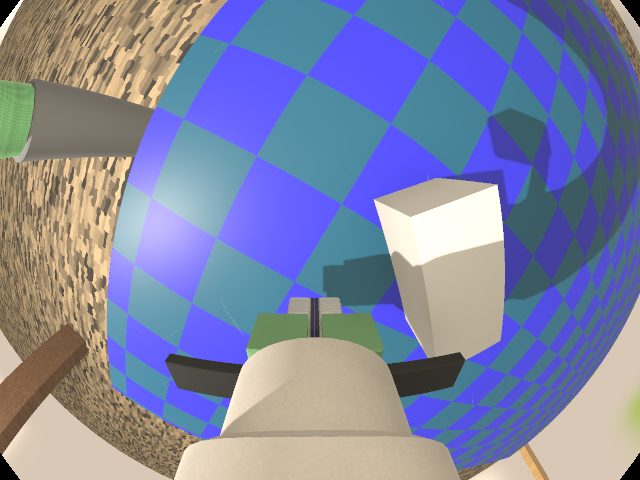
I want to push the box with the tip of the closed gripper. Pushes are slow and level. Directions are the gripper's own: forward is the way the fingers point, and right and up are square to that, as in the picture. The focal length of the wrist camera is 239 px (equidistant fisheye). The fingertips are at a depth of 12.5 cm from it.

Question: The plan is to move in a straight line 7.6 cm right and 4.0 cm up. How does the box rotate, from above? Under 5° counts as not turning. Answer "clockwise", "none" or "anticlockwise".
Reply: clockwise

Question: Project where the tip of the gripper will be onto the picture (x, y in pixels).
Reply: [454, 242]

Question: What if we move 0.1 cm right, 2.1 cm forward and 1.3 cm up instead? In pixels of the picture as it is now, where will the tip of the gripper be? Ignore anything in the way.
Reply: [315, 275]

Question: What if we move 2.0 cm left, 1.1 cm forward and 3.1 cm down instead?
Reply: [284, 343]

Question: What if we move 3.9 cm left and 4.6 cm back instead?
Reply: [217, 370]

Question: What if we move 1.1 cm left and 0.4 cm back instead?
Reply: [294, 317]

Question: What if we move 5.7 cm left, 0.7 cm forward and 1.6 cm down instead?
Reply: [223, 325]
